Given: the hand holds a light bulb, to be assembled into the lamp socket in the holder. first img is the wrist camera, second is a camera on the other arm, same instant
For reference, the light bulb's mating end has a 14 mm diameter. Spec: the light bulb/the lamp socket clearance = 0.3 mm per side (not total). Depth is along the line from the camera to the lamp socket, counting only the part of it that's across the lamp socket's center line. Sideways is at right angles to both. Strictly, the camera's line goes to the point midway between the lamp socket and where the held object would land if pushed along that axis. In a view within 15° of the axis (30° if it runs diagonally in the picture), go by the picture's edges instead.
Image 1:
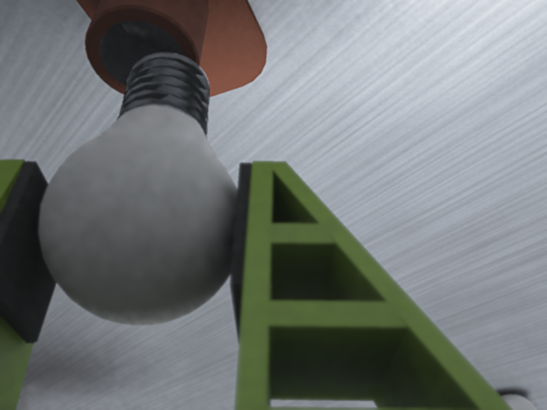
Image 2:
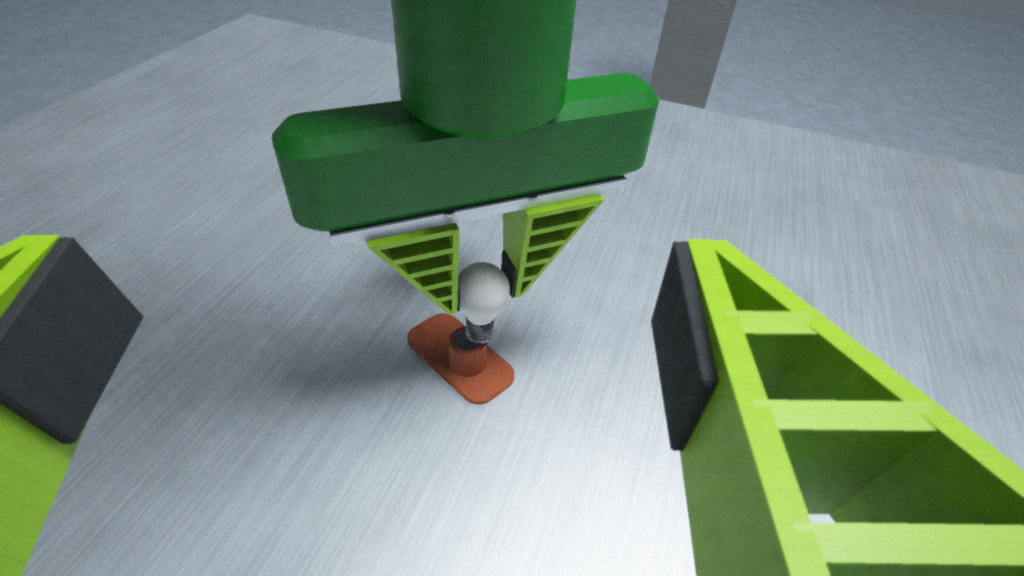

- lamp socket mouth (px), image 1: (142, 58)
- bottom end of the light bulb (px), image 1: (170, 85)
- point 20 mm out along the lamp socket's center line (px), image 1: (118, 138)
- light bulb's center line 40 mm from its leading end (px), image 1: (134, 292)
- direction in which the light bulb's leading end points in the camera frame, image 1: [-0.03, -0.77, 0.64]
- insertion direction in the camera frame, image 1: [0.01, -0.78, 0.63]
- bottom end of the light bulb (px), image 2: (479, 333)
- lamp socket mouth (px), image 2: (468, 339)
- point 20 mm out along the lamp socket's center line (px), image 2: (467, 312)
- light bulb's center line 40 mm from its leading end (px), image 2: (482, 273)
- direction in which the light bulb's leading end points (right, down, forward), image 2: [-0.10, 0.73, 0.67]
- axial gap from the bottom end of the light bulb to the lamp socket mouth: 5 mm
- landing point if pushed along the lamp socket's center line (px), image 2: (479, 339)
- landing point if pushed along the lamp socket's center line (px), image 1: (174, 68)

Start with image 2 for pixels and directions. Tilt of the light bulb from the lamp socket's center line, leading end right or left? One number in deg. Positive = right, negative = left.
-2

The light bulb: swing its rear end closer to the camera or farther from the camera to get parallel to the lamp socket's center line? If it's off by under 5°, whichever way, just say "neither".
neither

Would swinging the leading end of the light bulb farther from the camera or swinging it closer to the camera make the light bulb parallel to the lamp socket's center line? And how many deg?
farther, 1°
